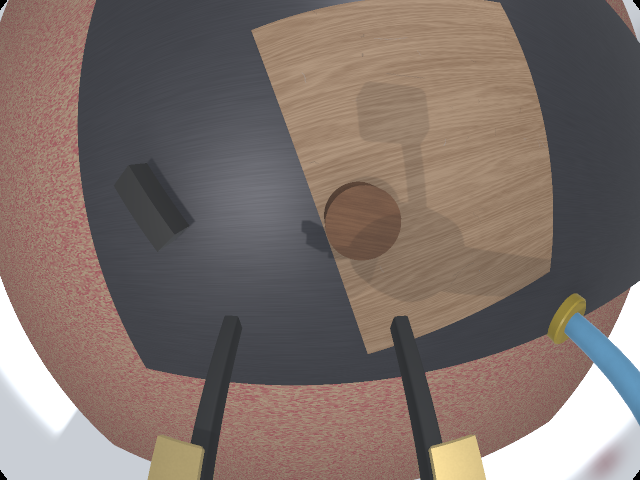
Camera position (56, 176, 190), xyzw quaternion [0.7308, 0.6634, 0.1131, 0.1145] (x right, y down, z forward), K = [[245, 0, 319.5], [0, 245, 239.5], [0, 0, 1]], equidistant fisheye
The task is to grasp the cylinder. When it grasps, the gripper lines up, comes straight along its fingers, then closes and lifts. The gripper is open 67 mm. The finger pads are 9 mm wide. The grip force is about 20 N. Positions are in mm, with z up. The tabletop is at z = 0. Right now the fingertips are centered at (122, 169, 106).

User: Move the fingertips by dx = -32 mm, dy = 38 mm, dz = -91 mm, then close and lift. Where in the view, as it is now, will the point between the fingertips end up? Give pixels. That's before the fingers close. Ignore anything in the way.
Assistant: (362, 204)

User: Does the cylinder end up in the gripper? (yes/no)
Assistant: yes

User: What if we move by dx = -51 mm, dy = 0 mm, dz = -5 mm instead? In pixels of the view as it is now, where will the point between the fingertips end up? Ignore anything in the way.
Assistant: (302, 203)

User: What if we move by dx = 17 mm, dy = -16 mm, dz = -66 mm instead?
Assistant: (296, 286)
